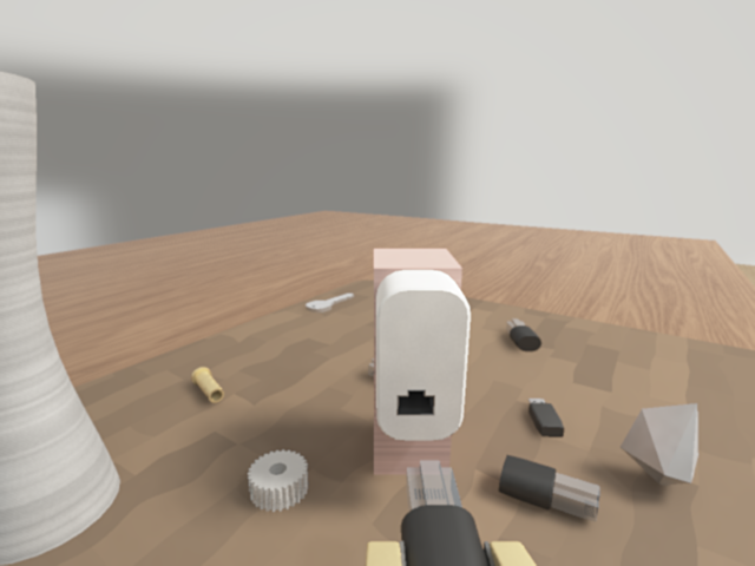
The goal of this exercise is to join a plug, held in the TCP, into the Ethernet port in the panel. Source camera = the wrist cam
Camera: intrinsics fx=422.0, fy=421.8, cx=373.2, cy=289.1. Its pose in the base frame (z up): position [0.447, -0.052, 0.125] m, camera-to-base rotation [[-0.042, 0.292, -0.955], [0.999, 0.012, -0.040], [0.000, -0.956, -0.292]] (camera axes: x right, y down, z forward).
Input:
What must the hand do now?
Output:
It's lined up and straight, so push it straight in.
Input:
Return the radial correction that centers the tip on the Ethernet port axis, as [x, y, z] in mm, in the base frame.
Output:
[0.0, 0.0, -0.2]
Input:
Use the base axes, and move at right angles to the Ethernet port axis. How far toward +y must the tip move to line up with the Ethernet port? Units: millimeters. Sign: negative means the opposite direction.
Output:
0.0
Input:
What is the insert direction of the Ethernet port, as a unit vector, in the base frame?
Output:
[-1.00, -0.04, 0.00]
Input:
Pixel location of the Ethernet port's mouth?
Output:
(415, 405)
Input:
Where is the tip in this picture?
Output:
(428, 477)
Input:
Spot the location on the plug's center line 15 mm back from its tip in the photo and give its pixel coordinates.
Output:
(437, 524)
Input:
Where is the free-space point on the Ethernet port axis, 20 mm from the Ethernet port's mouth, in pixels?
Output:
(422, 443)
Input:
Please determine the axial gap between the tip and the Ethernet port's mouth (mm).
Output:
33.9
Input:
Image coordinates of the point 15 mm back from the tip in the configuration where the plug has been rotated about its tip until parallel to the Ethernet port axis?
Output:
(437, 524)
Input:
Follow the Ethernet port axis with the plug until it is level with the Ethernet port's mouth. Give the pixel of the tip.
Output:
(415, 405)
